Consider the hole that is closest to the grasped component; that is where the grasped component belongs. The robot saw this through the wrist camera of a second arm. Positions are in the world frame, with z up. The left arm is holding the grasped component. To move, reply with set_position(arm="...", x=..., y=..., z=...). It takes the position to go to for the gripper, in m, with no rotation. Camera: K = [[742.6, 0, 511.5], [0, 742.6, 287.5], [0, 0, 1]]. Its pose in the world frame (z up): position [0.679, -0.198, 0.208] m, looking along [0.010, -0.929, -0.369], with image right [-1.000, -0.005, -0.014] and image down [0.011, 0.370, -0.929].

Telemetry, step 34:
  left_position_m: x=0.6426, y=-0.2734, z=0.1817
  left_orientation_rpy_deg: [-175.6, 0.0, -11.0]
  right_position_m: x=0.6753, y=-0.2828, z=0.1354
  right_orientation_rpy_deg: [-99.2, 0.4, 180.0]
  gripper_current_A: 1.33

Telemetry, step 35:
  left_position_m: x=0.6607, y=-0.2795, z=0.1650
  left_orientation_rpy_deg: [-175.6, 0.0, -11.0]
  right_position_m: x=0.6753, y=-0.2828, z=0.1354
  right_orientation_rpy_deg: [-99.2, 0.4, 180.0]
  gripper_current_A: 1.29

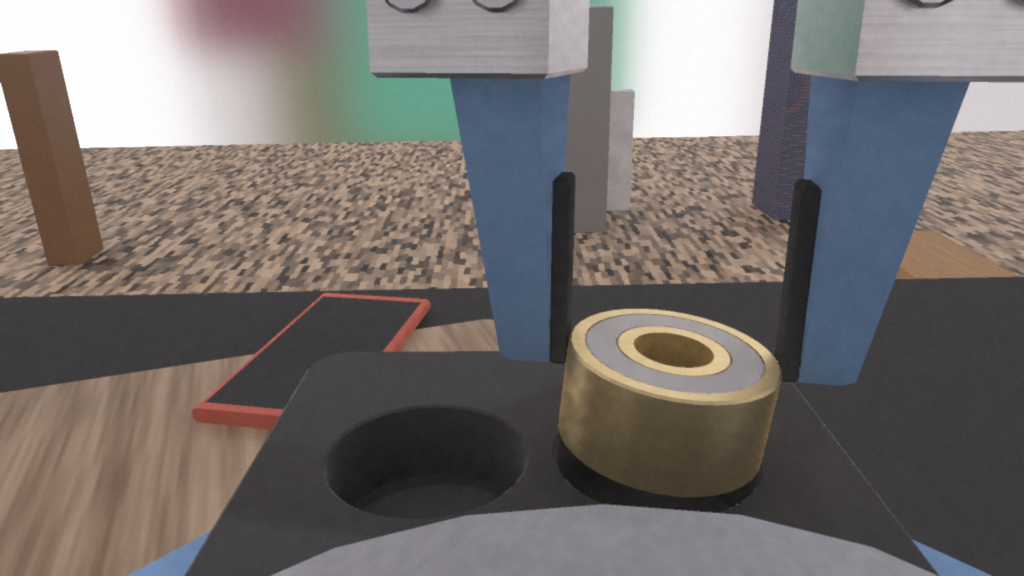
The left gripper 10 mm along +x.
set_position(arm="left", x=0.6707, y=-0.2795, z=0.1650)
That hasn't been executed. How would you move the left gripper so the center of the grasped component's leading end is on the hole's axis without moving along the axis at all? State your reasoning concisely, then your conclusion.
Now at x=0.6607, y=-0.2795, z=0.1650
Move by x=-0.0003, y=-0.0026, z=-0.0001
x: 0.6607 - 0.0003 = 0.6604
y: -0.2795 - 0.0026 = -0.2821
z: 0.1650 - 0.0001 = 0.1649
So: set_position(arm="left", x=0.6604, y=-0.2821, z=0.1649)
